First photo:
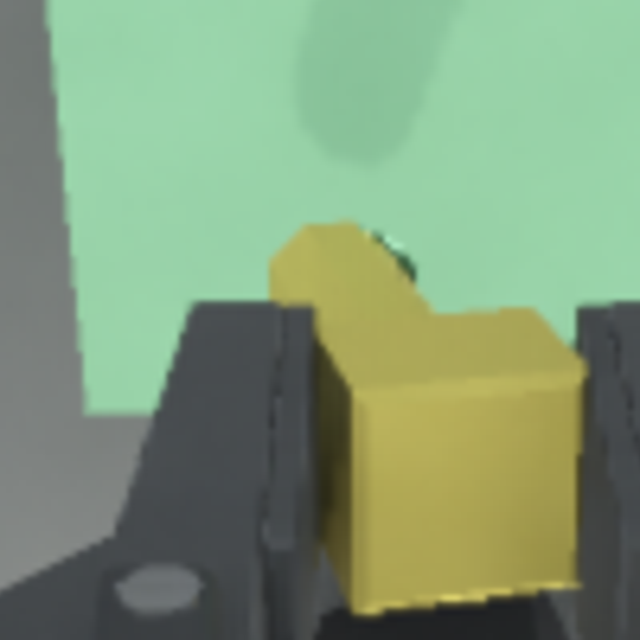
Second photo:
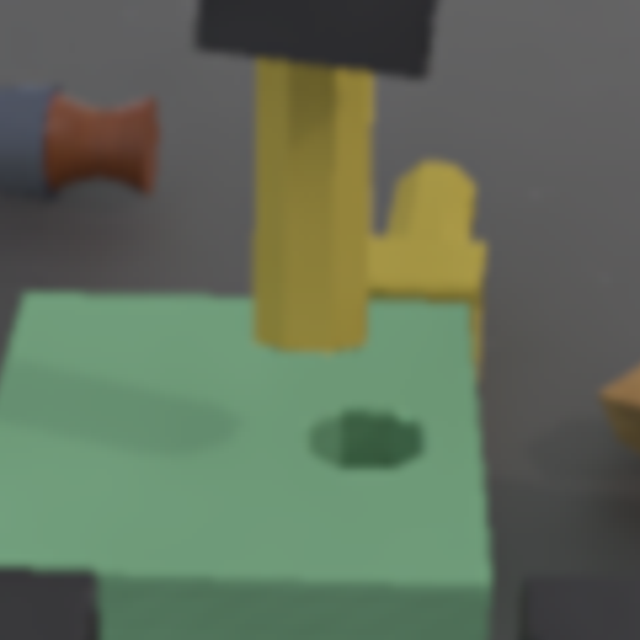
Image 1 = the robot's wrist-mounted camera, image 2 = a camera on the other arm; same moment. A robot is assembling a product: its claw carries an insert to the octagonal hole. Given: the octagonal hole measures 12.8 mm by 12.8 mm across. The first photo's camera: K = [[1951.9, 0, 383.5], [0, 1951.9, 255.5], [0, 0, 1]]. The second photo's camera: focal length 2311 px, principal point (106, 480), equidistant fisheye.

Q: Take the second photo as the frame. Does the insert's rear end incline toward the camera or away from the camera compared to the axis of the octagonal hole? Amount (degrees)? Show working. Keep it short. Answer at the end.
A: If it were straight, the insert would be seen about 63° from end-on
It's seen about 77° from end-on
Its rear end leans 77 - 63 = 14° away from the camera, so its tip points toward the camera
Answer: 14° away
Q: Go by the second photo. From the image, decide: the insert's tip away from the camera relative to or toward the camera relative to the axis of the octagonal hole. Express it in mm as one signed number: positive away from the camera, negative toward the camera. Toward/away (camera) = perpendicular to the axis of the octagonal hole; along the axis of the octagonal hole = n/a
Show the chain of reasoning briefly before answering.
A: The second photo: tip at (310, 340), octagonal hole at (365, 437)
The first photo: tip at (328, 280), octagonal hole at (354, 294)
Let g be the gap along the axis, d the offset away from the second photo's camera, and s the offset to the right in the second photo
s ≈ -6.1 mm
In the second photo it looks 9.9 mm out along the axis: 0.87 g + 0.49 d + 0.01 s = 9.9
In the first photo it looks -2.5 mm across the axis (right is positive): 1.0 d + 0.08 s = -2.5
Solving: g = 12.6 mm, d = -2.0 mm
Answer: -2.0
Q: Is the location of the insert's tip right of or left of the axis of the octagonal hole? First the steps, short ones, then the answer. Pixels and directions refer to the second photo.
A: Tip at (310, 340), octagonal hole at (365, 437)
Gap along the axis ≈ 12.5 mm
Pushed straight in, it lands at (308, 444)
Its miss has a component of 57.0 px left
Scale that way ≈ 9.32 px/mm
Offset = 57.0 / 9.32 = 6.1 mm
Answer: left
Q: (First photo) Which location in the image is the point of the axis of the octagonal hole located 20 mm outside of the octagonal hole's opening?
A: (351, 369)
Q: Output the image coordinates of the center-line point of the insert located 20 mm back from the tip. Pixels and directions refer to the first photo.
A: (379, 355)
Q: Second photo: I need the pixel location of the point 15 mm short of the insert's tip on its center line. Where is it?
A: (313, 198)
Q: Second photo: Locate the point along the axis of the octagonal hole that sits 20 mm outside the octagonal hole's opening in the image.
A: (371, 268)
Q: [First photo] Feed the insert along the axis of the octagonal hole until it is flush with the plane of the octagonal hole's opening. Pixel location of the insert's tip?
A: (332, 238)
